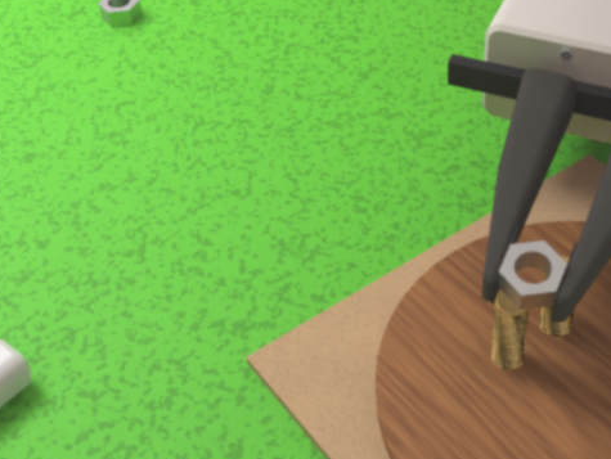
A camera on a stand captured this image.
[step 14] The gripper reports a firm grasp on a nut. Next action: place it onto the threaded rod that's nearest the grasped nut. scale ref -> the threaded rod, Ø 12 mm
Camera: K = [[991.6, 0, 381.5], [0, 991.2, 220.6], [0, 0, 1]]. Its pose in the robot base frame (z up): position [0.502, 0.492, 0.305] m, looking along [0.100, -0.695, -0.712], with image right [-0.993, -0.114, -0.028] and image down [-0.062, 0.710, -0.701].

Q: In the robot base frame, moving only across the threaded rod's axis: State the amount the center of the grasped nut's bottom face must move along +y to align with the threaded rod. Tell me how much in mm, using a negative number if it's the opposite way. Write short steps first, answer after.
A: Move right ≈ -5.1 mm, along [-1.00, 0.07, 0.00]
Move to the far side ≈ 0.7 mm, along [-0.07, -1.00, 0.00]
y: -5.1 × 0.07 + 0.7 × -1.0 = -1.1 mm
=> -1.1

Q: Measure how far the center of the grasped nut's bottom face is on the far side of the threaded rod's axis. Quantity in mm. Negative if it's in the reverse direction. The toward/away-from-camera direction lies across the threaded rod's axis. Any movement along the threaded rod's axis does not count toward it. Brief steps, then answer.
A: Lower end at [530, 283], threaded rod at [513, 301]
Gap along the axis ≈ 11.1 mm
Pushed straight on, it lands at [528, 304]
Its miss has a component of 1.5 px to the near side
Scale that way ≈ 2.25 px/mm
Offset = 1.5 / 2.25 = 0.7 mm
=> -0.7

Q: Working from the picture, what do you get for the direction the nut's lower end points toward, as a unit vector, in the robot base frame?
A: [0.00, -0.20, -0.98]

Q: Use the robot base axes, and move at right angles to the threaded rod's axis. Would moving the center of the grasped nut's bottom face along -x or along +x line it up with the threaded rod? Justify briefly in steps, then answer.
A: Move right ≈ -5.1 mm, along [-1.00, 0.07, 0.00]
Move to the far side ≈ 0.7 mm, along [-0.07, -1.00, 0.00]
x: -5.1 × -1.0 + 0.7 × -0.07 = 5.1 mm
=> +x

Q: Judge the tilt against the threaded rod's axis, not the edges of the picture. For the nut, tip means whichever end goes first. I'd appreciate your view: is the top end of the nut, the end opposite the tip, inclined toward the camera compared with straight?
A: Yes

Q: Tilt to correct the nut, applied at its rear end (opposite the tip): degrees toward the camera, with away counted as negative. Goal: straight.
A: -11°

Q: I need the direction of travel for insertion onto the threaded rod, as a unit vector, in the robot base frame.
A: [0.00, 0.00, -1.00]
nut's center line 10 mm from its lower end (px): [533, 267]
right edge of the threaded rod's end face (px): [530, 303]
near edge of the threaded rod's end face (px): [511, 314]
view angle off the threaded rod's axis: 40°
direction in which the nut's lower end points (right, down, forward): [0.05, 0.55, 0.84]
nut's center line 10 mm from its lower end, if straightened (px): [533, 262]
